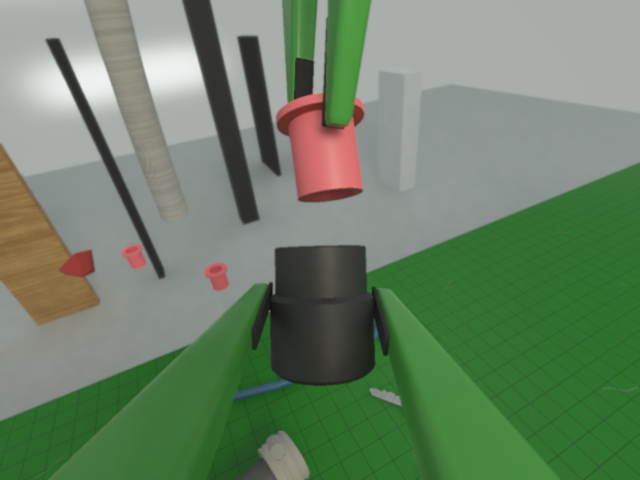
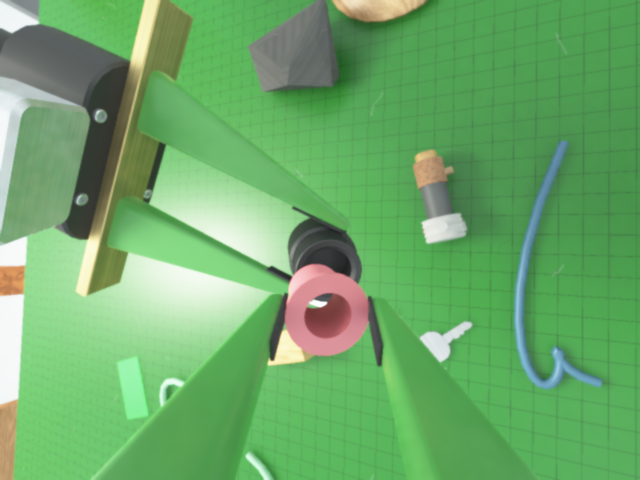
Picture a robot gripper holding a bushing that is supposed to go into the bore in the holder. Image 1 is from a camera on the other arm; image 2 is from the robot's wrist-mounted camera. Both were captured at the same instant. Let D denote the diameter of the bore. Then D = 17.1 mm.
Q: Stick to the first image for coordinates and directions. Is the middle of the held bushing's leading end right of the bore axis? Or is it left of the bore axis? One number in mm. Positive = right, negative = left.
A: 3.0
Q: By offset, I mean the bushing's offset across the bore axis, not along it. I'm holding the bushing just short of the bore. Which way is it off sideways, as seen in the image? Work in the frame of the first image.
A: Right.
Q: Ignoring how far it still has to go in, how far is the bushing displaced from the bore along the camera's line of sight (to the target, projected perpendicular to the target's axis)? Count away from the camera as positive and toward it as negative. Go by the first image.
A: -5.9 mm
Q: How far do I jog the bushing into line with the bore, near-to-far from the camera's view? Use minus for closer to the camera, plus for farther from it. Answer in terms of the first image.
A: +5.9 mm
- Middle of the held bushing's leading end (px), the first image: [330, 195]
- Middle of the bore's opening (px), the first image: [320, 246]
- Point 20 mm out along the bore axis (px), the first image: [318, 173]
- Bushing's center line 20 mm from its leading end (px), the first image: [320, 119]
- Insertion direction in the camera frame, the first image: [0.02, 1.00, -0.04]
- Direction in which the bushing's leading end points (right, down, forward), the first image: [0.13, 0.99, -0.05]
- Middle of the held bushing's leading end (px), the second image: [314, 289]
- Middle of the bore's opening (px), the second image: [329, 272]
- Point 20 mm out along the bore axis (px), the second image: [339, 296]
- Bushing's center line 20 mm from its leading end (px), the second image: [327, 314]
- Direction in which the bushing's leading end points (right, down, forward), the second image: [-0.18, -0.19, 0.97]
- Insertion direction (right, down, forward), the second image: [-0.13, -0.28, 0.95]
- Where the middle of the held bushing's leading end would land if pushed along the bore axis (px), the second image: [310, 274]
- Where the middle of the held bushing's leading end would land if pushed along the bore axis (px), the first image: [331, 245]
